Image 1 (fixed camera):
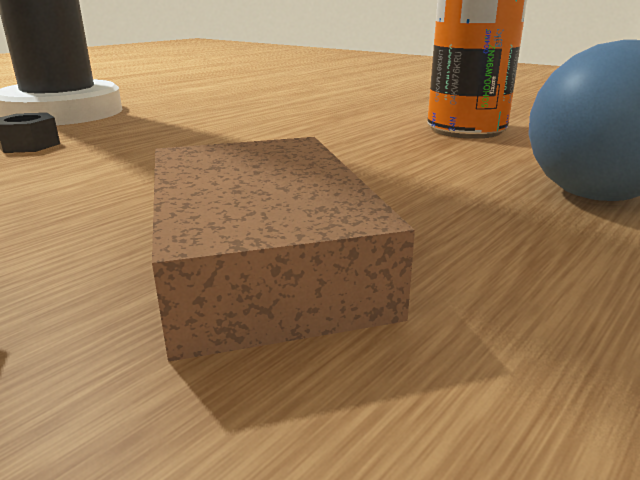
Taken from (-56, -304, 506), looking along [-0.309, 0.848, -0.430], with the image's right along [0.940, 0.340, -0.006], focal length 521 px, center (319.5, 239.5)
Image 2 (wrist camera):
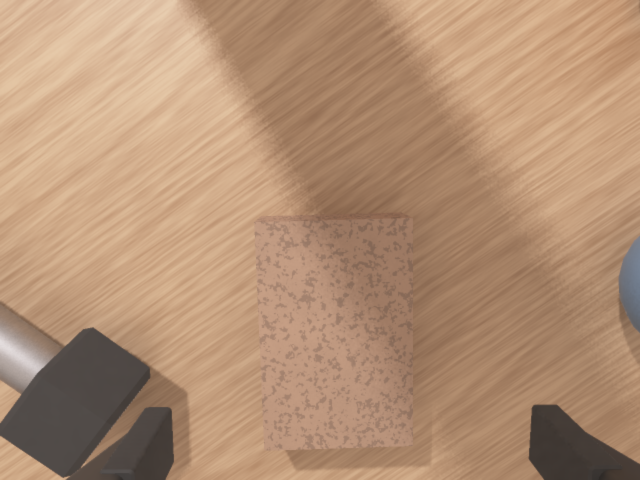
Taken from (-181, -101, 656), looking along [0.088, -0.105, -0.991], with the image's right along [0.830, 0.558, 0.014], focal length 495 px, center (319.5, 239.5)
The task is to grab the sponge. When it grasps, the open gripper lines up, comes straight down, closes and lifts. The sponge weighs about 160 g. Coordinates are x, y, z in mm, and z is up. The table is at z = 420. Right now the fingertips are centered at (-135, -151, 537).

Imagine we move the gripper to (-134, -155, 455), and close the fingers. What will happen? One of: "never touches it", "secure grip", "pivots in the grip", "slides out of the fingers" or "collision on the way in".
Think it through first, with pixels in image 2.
Open fingertips: (224, 342) and (442, 341)
Their height above the table: 35 mm
Way in: clear.
Between the pads: nothing. They close 7 mm short of it.
Answer: never touches it

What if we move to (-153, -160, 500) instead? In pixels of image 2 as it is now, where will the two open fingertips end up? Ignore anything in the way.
(144, 368) and (423, 366)

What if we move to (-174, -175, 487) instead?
(83, 357) and (342, 355)

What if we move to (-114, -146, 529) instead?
(254, 446) and (587, 443)

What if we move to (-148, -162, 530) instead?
(118, 427) and (456, 424)

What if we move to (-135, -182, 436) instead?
(198, 373) and (396, 372)

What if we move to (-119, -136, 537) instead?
(259, 422) and (614, 420)
